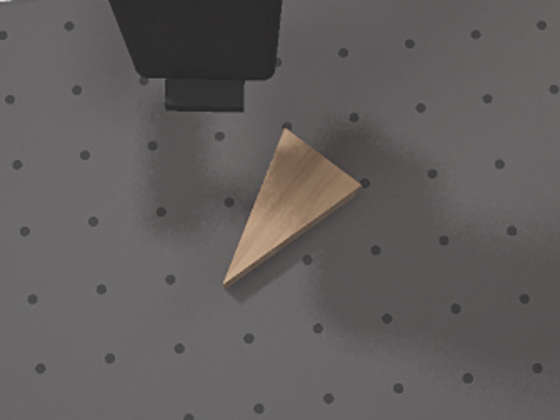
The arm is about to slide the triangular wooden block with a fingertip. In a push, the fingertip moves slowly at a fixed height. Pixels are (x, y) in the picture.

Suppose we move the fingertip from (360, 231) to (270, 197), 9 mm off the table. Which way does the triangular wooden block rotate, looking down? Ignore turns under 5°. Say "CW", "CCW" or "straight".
CCW
